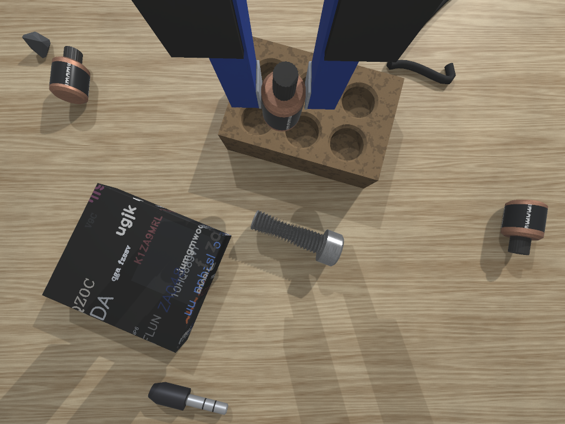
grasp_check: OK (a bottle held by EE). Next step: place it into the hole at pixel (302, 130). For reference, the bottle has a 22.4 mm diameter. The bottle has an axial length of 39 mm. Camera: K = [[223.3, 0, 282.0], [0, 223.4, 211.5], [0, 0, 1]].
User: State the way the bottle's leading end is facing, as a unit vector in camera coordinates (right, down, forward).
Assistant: [-0.05, 0.01, 1.00]
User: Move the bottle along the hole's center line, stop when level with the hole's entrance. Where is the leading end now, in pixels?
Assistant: (281, 131)
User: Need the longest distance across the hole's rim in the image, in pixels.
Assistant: 34 px
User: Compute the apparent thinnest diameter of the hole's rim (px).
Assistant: 32 px
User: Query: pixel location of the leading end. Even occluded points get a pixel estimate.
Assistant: (281, 114)
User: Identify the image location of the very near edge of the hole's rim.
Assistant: (300, 146)
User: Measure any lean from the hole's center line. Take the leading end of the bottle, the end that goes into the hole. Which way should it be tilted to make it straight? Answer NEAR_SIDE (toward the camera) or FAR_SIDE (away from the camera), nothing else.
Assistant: NEAR_SIDE
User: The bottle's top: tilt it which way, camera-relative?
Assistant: Away from the camera.
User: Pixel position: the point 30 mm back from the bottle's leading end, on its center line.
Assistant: (284, 86)
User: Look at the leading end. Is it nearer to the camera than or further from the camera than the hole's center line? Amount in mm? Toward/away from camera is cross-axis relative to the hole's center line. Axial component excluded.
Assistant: nearer, 2.2 mm
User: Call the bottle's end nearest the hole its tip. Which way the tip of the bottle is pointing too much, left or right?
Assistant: It points too much to the left.
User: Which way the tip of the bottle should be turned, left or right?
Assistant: It should be turned to the right.
